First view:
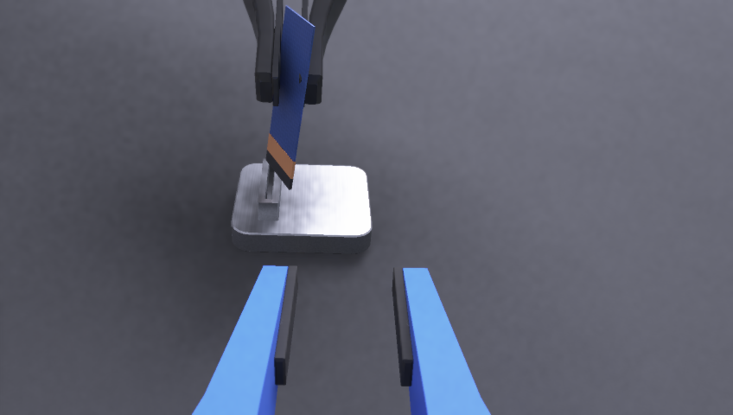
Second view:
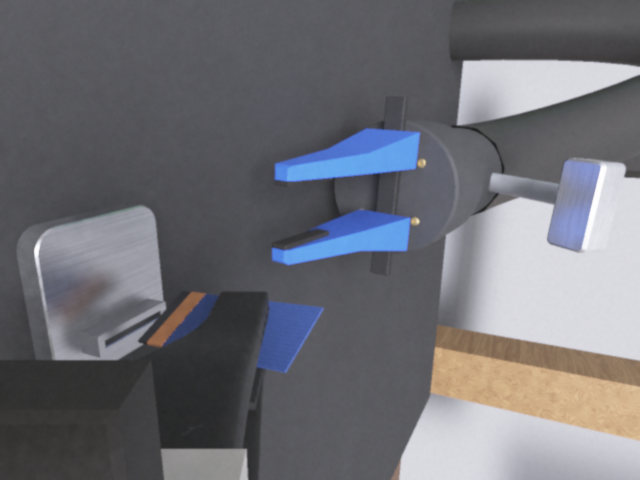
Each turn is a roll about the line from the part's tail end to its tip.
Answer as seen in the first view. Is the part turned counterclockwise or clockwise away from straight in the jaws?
Counterclockwise
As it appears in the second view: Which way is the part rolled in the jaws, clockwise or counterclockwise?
Counterclockwise
